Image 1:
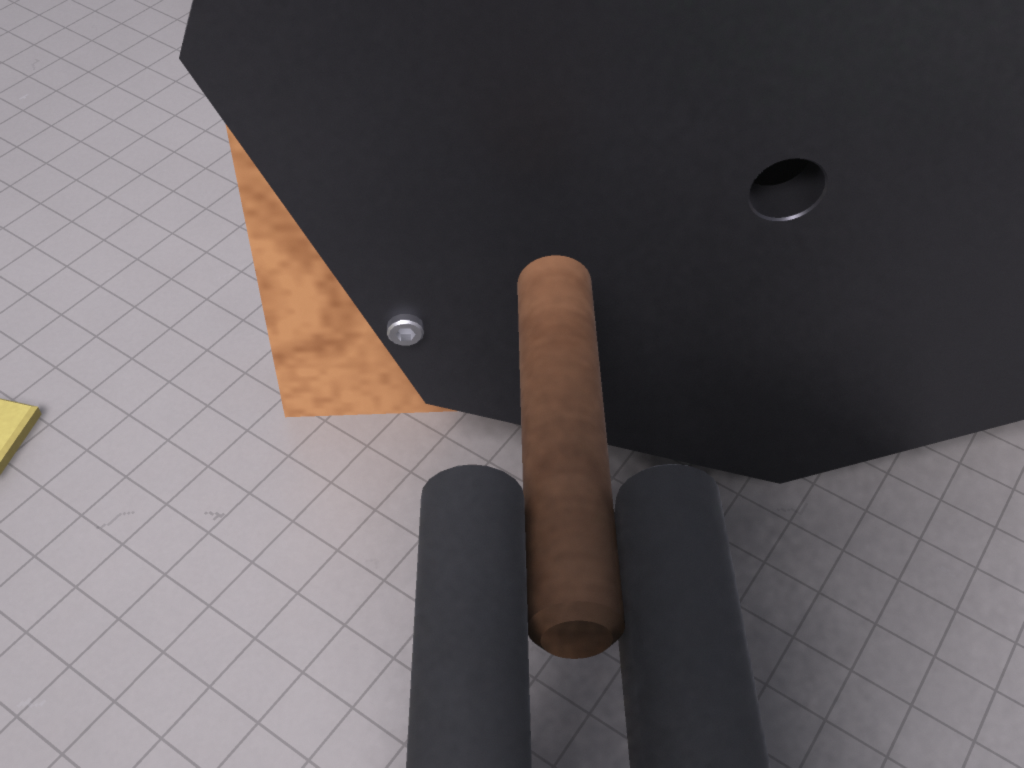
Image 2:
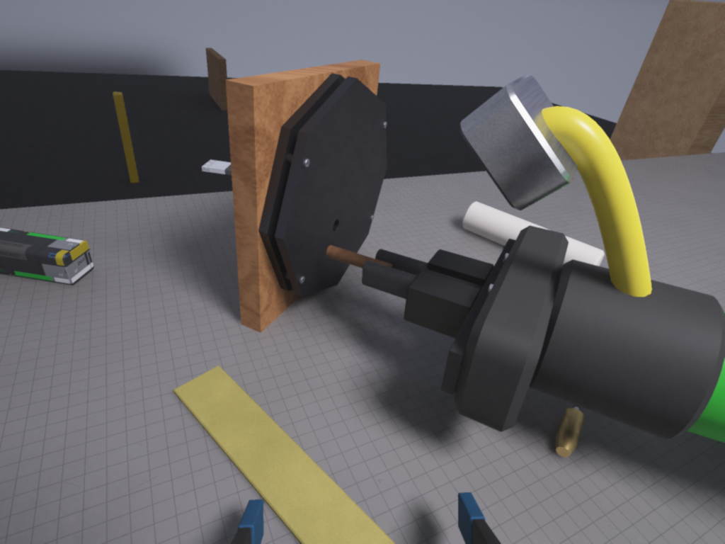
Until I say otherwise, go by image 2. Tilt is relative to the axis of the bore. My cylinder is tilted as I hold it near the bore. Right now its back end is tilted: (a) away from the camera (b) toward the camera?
b
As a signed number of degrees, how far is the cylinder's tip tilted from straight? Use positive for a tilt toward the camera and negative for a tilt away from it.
-5°
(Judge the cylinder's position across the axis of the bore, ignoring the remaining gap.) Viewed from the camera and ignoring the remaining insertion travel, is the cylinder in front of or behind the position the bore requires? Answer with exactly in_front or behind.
in_front
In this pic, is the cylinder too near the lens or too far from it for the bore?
Too near
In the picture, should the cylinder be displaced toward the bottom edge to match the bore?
No
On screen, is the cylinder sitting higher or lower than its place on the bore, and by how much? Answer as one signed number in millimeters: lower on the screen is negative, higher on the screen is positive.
-16.5 mm
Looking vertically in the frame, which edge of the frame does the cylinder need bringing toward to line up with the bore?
The top edge
